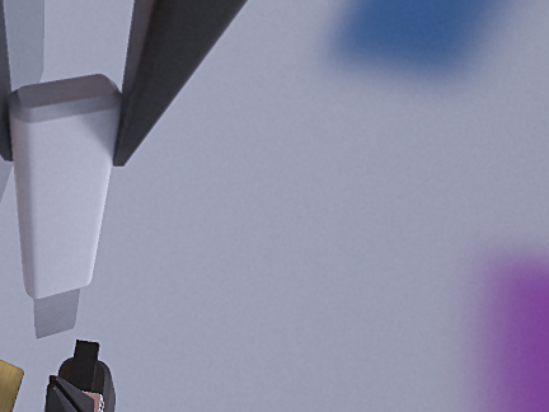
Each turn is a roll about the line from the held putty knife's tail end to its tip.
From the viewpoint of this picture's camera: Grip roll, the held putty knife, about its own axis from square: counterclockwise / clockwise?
Counterclockwise
